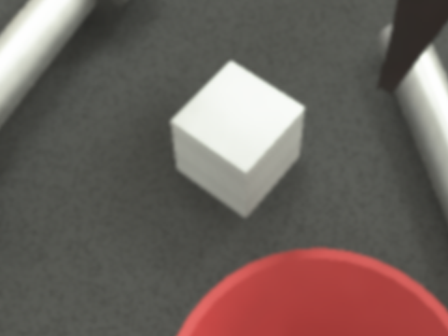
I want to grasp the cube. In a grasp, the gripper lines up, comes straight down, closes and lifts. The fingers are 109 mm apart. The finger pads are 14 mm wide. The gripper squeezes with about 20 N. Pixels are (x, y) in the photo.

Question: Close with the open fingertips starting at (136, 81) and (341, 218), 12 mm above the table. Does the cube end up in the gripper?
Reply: Yes
